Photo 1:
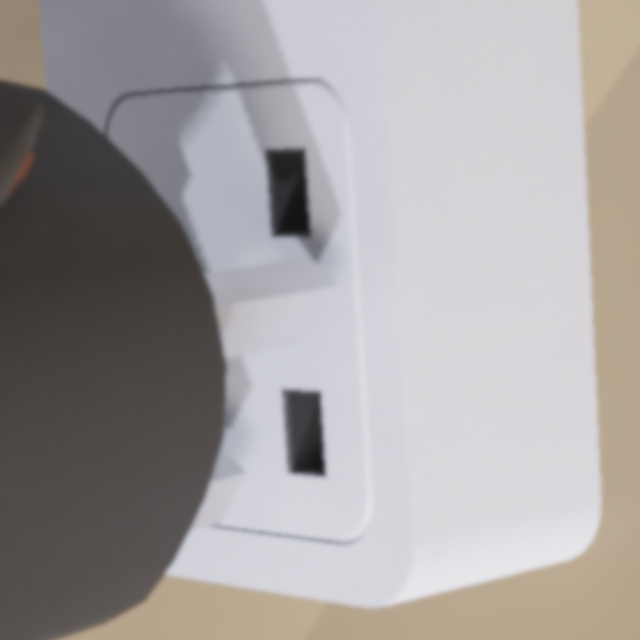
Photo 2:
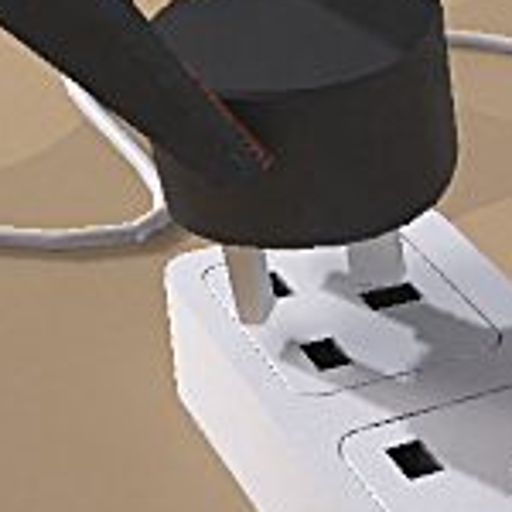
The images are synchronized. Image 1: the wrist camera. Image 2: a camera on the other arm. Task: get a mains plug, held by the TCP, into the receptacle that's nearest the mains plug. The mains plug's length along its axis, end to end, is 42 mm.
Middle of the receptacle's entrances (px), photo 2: [350, 305]
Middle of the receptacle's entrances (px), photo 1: [231, 312]
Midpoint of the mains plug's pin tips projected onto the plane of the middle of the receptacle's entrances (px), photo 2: [335, 306]
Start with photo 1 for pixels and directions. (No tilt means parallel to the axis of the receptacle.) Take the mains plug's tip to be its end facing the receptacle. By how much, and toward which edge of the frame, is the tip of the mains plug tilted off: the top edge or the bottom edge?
4° toward the top edge
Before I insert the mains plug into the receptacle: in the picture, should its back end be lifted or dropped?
Lifted
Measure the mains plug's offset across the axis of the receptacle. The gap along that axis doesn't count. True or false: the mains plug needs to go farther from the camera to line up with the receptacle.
True
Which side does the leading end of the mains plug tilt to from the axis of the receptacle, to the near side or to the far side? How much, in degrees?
Far side, 7°
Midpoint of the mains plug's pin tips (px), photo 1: [202, 327]
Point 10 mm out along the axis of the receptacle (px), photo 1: [139, 320]
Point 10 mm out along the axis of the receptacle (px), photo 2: [349, 252]
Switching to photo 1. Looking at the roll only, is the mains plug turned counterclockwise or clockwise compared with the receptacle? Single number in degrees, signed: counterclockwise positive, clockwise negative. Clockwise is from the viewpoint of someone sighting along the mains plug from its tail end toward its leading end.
-39
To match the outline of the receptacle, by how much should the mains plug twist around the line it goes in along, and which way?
Anticlockwise, 39°.
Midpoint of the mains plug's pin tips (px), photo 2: [334, 279]
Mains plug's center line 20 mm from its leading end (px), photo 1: [19, 360]
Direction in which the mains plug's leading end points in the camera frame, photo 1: [0.50, -0.18, 0.85]
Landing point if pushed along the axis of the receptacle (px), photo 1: [248, 323]
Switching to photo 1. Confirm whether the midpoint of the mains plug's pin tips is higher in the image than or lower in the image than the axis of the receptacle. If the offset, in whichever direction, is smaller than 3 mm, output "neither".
neither
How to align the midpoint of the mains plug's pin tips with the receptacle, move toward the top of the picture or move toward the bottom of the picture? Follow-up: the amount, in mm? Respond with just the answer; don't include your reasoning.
Up, 1 mm
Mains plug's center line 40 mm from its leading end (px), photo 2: [289, 40]
